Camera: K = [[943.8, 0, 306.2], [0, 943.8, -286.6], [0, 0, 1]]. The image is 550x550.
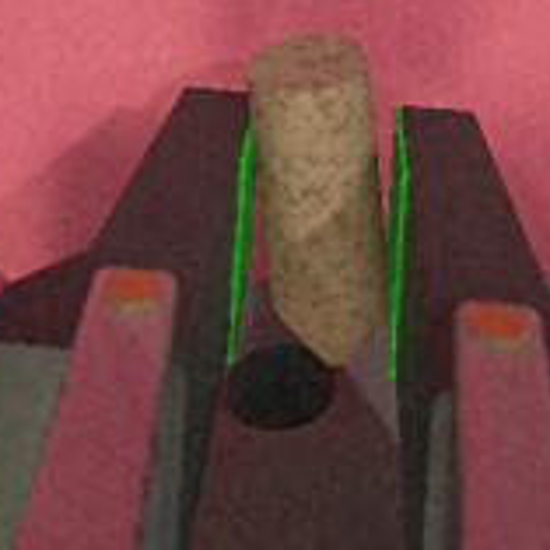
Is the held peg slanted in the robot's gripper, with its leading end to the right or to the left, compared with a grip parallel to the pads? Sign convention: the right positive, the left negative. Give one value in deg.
9
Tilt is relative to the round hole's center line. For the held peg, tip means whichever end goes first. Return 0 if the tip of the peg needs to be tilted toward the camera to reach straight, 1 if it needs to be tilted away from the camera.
0
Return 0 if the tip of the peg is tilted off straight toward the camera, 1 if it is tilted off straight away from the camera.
1
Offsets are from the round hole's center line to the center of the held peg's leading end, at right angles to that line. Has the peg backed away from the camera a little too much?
No
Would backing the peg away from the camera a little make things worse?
No
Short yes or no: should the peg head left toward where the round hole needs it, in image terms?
Yes
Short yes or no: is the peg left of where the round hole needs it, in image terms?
No
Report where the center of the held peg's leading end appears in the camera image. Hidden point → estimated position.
[337, 353]
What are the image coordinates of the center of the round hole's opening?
[279, 378]
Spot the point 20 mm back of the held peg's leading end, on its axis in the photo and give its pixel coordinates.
[322, 209]
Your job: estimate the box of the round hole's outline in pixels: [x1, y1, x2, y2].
[223, 337, 335, 424]
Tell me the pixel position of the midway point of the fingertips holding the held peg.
[322, 185]
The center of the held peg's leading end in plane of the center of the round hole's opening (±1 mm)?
No
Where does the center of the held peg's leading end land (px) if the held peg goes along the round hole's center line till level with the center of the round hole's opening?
[340, 415]
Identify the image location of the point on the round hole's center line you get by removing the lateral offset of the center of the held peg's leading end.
[276, 319]
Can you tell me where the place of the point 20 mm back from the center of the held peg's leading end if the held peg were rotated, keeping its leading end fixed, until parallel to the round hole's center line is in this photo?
[328, 204]
